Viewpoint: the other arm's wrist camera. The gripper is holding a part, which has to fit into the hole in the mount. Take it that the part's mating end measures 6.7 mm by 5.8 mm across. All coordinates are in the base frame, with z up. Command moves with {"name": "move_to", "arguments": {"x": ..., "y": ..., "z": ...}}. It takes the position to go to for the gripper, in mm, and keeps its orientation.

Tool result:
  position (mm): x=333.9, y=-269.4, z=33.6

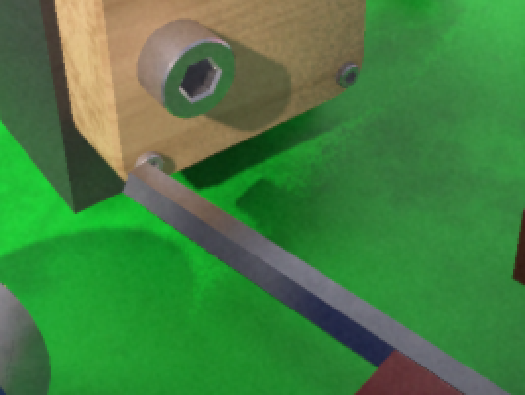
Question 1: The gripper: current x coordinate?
333.9
